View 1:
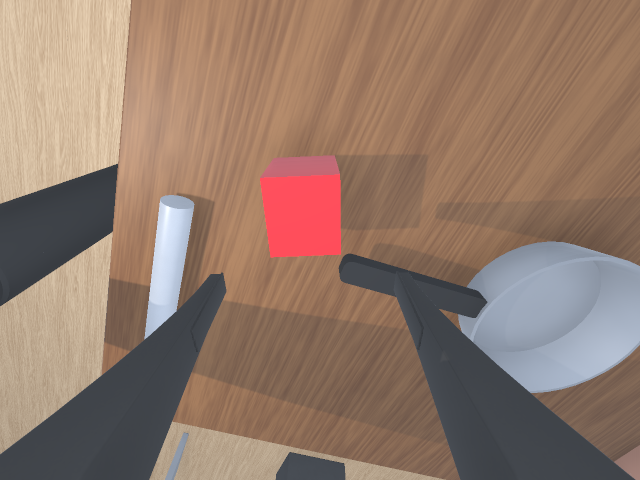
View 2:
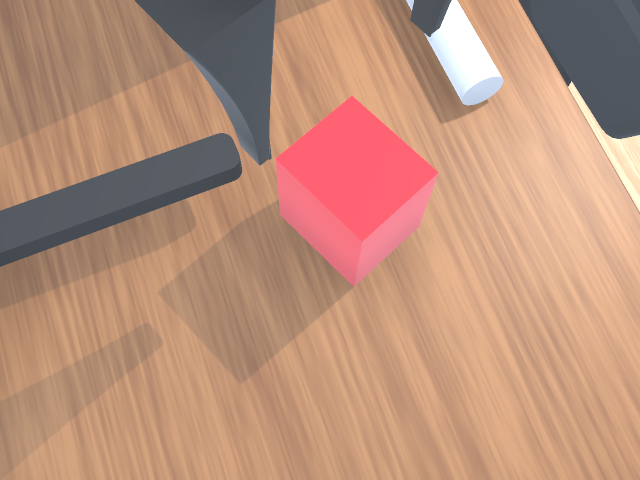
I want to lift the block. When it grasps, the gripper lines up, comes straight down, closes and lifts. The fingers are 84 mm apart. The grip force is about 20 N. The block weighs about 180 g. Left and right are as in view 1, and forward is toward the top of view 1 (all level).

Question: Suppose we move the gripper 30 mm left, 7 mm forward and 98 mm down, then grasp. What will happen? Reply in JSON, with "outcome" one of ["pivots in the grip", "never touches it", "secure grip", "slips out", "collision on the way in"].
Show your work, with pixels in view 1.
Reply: Open fingertips: [221, 203] and [328, 202]
Their height above the table: 34 mm
Way in: a finger hits the block at [330, 225].
Answer: {"outcome": "collision on the way in"}
